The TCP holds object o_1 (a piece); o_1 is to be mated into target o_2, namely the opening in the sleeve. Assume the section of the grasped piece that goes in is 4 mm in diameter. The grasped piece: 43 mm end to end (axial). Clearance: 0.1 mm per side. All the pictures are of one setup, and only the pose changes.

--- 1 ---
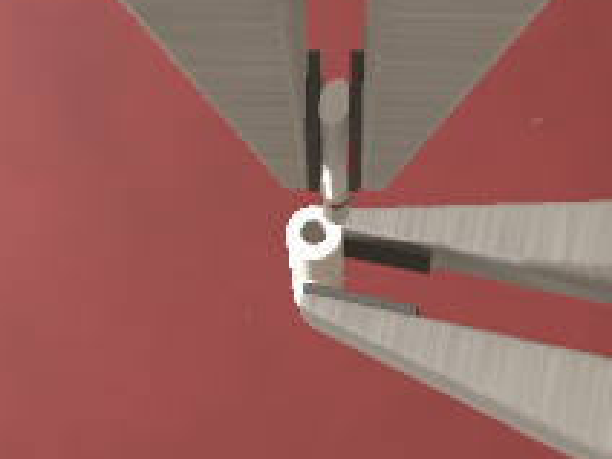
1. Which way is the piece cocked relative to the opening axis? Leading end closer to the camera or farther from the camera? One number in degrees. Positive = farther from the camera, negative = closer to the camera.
0.0
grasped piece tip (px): [336, 213]
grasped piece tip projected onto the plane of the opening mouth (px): [336, 227]

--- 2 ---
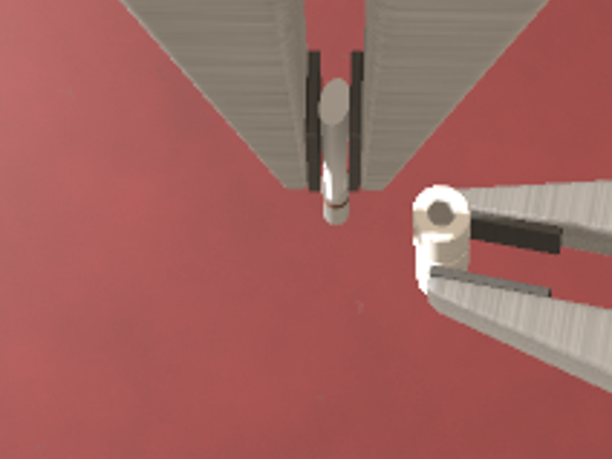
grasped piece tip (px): [336, 213]
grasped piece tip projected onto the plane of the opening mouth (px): [336, 213]

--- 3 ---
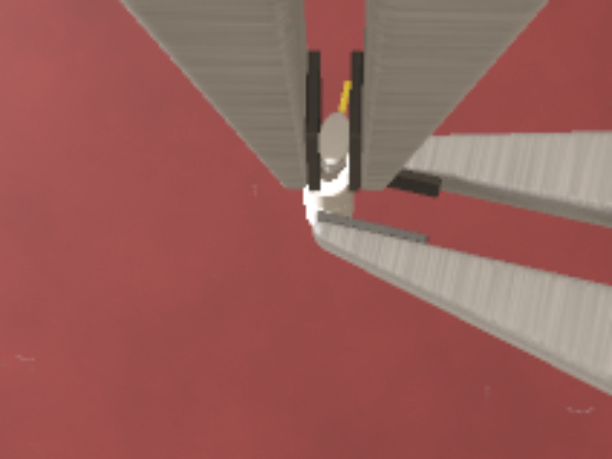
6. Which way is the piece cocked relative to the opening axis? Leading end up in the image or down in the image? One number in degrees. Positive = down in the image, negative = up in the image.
-8.8
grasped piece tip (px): [333, 162]
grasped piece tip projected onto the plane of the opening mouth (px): [334, 174]

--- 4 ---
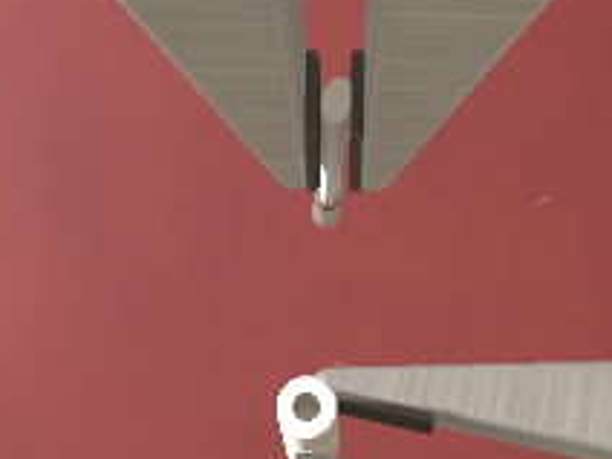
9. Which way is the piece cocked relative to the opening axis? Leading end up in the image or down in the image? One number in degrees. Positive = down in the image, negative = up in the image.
0.0
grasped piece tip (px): [325, 215]
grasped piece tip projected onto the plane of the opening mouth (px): [326, 218]

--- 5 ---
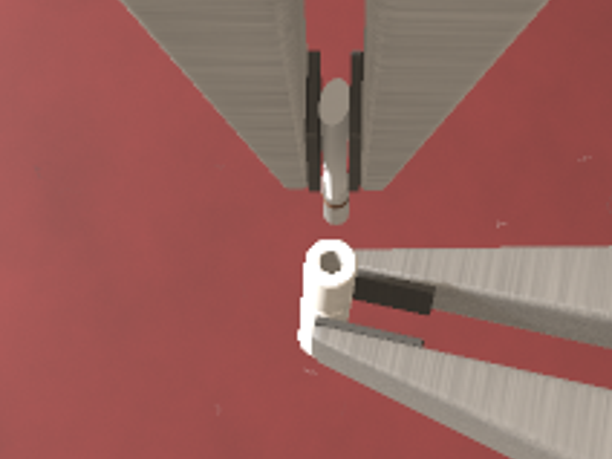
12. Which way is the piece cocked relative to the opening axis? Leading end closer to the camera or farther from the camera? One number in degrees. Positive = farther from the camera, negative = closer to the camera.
7.5
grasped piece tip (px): [336, 213]
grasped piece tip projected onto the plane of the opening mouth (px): [328, 270]

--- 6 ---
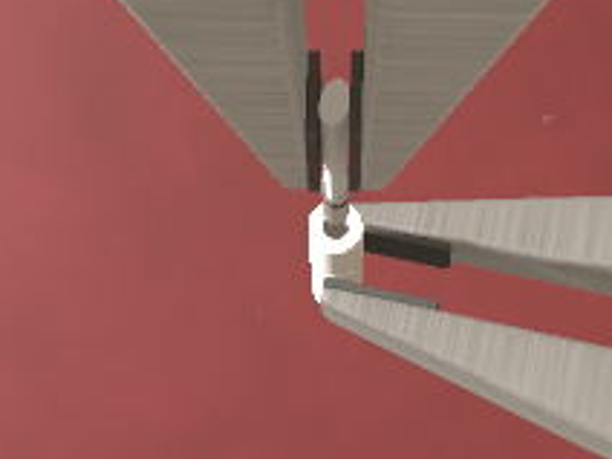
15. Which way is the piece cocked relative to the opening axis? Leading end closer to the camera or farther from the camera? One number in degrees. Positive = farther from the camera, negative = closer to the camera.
0.0
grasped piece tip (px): [336, 213]
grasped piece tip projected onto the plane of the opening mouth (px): [336, 226]

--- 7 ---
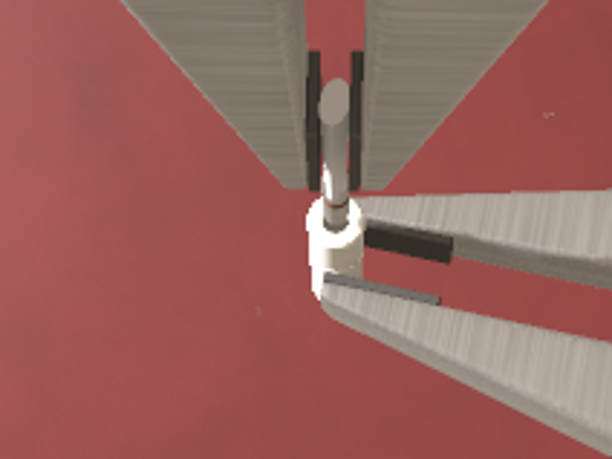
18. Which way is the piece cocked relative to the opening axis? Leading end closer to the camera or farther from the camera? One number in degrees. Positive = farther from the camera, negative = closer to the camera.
0.0
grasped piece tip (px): [336, 213]
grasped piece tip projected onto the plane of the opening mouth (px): [336, 219]

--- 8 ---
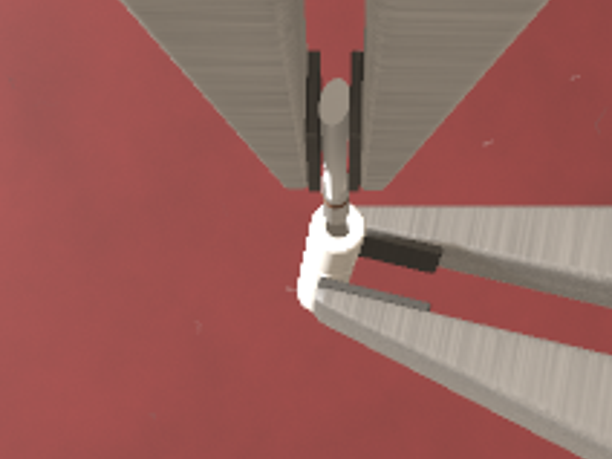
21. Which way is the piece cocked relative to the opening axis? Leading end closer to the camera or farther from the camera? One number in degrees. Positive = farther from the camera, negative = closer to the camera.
2.7
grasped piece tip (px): [336, 213]
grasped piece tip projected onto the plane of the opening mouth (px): [330, 236]
